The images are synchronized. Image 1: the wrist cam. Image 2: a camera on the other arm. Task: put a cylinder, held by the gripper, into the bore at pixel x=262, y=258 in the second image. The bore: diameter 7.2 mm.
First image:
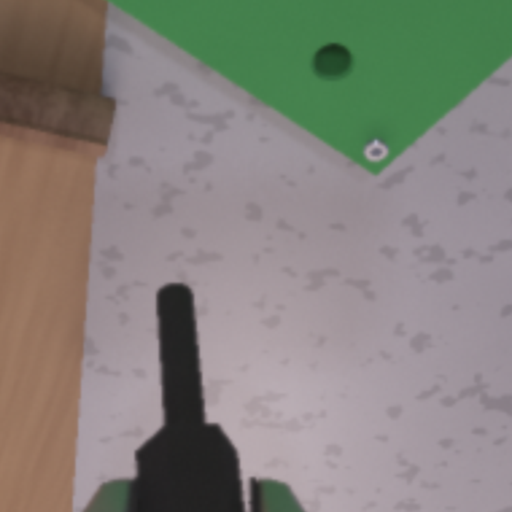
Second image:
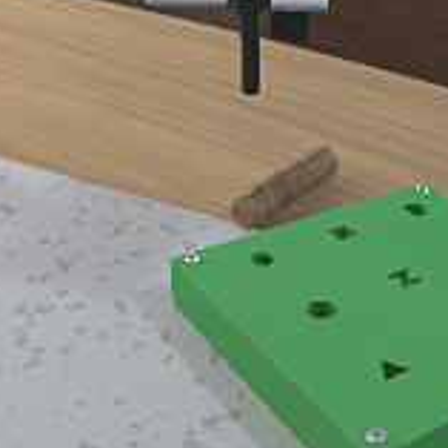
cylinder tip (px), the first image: [174, 292]
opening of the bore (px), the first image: [333, 61]
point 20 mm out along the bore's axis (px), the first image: [343, 125]
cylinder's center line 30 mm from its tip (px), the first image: [187, 450]
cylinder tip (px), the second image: [250, 92]
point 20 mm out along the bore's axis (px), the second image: [264, 203]
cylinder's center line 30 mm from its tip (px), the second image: [249, 8]
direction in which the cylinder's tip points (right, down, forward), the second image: [0.02, 0.82, 0.57]
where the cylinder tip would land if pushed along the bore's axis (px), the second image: [249, 210]
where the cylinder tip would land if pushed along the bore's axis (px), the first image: [181, 128]

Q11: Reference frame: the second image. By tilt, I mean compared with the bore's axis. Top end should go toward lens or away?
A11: away

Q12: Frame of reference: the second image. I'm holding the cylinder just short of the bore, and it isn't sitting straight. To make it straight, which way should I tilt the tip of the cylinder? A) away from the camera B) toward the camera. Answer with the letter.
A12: B

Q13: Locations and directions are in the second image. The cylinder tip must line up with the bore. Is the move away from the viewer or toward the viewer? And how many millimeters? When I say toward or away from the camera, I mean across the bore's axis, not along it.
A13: toward, 32.3 mm

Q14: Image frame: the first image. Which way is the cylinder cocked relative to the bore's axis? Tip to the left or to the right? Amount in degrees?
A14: left, 5°

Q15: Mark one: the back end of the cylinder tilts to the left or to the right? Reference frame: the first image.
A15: right
